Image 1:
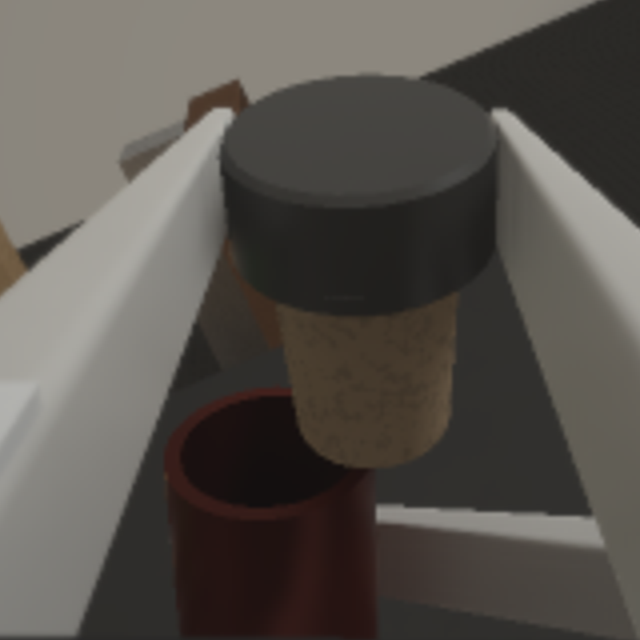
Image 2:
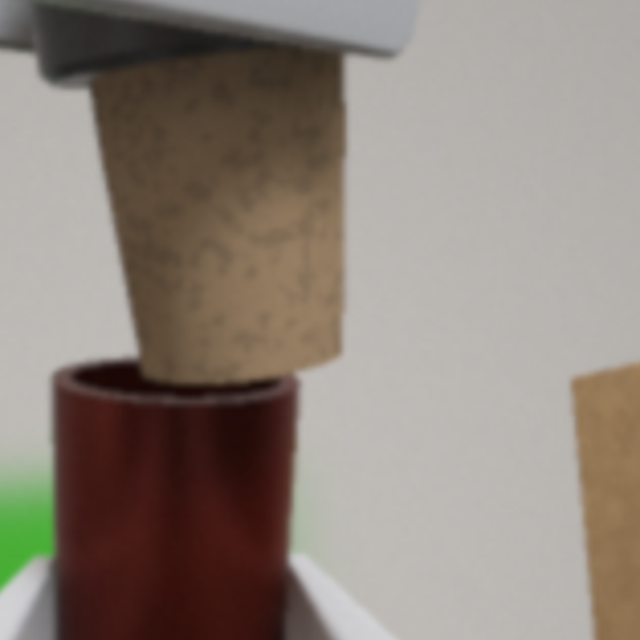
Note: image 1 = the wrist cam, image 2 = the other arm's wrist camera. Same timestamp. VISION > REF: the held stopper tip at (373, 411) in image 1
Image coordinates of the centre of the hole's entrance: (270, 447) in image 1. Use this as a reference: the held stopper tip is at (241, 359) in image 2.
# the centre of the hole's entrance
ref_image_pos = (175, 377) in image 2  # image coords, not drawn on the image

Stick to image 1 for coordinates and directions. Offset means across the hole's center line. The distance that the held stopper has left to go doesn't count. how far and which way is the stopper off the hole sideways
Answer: 14.7 mm right
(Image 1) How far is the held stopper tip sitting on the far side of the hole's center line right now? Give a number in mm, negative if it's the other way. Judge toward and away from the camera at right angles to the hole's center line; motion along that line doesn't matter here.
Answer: 0.7
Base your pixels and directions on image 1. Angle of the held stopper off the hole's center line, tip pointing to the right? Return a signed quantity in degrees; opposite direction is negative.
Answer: 2
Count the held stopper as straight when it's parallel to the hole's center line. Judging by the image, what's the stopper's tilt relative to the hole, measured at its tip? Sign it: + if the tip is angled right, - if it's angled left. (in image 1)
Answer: 2°
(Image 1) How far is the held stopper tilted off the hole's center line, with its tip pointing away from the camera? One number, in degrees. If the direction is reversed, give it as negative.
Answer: 7
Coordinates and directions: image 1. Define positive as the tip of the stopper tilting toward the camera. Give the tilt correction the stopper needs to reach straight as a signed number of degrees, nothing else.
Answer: 7
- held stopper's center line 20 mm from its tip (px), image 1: (366, 296)
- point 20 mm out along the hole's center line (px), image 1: (263, 322)
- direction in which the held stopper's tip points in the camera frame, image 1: [0.05, 0.90, 0.44]
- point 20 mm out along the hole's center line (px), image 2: (179, 201)
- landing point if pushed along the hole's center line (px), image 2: (239, 400)
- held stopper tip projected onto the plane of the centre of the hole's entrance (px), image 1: (373, 438)
